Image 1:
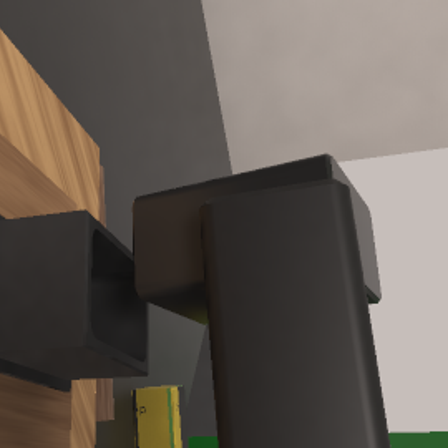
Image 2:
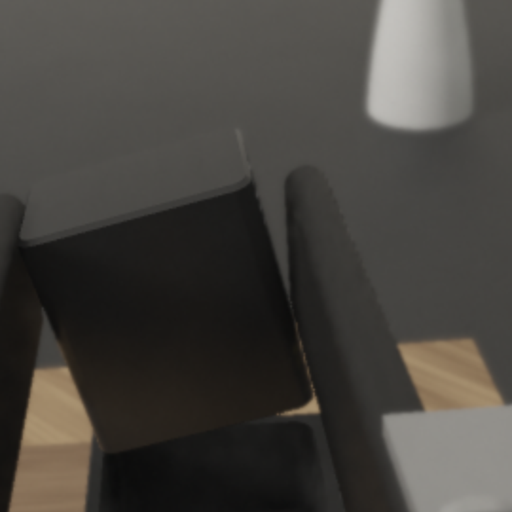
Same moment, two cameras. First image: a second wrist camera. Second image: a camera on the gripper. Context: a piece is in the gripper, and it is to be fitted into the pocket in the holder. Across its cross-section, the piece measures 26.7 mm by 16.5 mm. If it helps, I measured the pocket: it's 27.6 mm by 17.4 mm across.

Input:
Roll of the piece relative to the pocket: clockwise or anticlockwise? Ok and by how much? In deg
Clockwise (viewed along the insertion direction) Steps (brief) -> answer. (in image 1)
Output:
Across its leading end, its midline runs from [169, 221] to [172, 310]
Matched to the pocket, that would run from [169, 222] to [172, 310]
So it's rolled about 1° anticlockwise
Answer: 1° anticlockwise
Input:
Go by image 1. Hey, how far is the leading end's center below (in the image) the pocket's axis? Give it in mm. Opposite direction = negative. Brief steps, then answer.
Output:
Leading end at [170, 265], pocket at [121, 300]
Gap along the axis ≈ 8.6 mm
Pushed straight in, it lands at [121, 270]
Its miss has a component of 30.0 px toward the top of the picture
Scale that way ≈ 5.92 px/mm
Offset = 30.0 / 5.92 = 5.1 mm
Answer: -5.1
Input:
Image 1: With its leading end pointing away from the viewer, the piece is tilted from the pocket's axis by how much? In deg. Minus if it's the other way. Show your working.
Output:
If it were straight, the piece would be seen about 76° from end-on
It's seen about 65° from end-on
Its back end leans 76 - 65 = 11° toward the viewer, so its leading end points away from the viewer
Answer: +11
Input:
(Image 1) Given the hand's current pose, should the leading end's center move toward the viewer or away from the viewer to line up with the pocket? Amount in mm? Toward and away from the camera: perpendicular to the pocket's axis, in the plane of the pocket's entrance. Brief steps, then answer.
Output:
Image 1: leading end at [170, 265], pocket at [121, 300]
Image 2: leading end at [203, 390], pocket at [210, 473]
Let g be the gap along the axis, d the offset away from image 1's camera, and s the offset downward in image 1
s ≈ -5.1 mm
In image 1 it looks 8.6 mm out along the axis: 0.95 g + 0.32 d + 0.01 s = 8.6
In image 2 it looks 0.2 mm across the axis (right is positive): 0.97 d + 0.26 s = 0.2
Solving: g = 8.6 mm, d = 1.6 mm
Answer: 1.6 mm toward
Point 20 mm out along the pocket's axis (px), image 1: [240, 290]
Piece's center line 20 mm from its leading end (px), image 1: [287, 245]
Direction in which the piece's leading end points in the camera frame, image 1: [-0.87, 0.17, 0.46]
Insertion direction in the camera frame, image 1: [-0.95, 0.10, 0.30]
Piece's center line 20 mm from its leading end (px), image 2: [158, 258]
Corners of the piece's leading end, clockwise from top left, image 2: [109, 377], [294, 331], [312, 406], [104, 455]
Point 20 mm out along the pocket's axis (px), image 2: [197, 341]
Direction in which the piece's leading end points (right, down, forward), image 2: [0.30, 0.87, 0.39]
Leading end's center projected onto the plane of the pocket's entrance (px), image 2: [208, 444]
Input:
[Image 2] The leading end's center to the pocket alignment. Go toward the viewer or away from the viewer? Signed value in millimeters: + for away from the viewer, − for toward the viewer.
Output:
-5.3
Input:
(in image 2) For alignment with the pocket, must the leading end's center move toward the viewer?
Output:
Yes
